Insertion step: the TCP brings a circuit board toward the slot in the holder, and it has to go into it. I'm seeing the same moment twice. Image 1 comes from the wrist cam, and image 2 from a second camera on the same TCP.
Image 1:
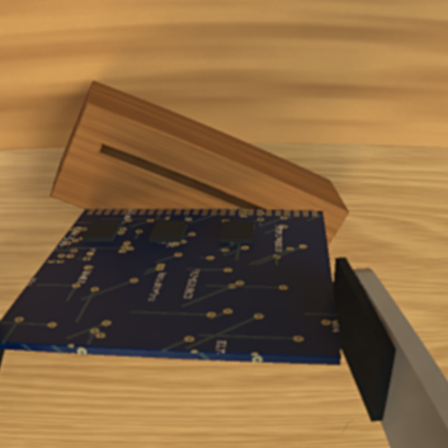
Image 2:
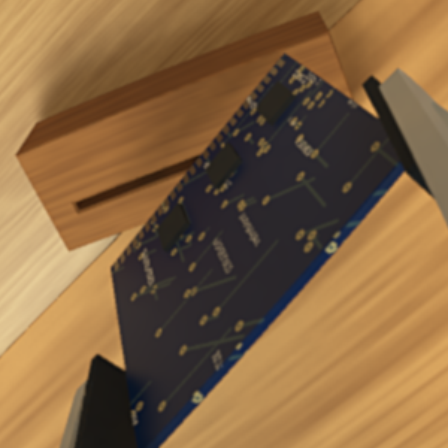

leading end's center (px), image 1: (201, 211)
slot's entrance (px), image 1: (209, 191)
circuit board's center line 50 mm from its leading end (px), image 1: (163, 326)
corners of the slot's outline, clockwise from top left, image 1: (103, 146), (309, 229), (305, 235), (100, 153)
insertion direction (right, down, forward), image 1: [0.02, -0.57, 0.82]
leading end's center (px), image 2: (197, 164)
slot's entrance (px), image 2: (195, 162)
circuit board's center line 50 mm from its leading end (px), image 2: (259, 285)
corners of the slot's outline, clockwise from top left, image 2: (75, 203), (319, 112), (323, 121), (80, 211)
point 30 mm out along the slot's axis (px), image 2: (188, 233)
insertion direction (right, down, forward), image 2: [0.03, -0.50, 0.87]
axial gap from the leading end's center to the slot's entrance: 7.5 mm
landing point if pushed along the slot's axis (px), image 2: (198, 149)
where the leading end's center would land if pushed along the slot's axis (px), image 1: (199, 197)
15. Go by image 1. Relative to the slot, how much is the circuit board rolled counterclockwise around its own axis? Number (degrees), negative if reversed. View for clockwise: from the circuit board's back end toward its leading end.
28
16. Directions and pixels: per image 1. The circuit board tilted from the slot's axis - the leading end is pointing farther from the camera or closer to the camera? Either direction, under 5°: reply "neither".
farther
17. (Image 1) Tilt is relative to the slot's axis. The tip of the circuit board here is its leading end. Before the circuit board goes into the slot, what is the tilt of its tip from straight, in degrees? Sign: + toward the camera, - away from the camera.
-8°
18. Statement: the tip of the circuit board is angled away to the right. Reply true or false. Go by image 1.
true
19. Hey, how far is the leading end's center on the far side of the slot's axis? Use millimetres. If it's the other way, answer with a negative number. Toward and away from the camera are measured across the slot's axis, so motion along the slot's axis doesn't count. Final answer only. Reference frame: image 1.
0.9
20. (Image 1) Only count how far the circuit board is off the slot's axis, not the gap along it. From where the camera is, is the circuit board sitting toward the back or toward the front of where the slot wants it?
back
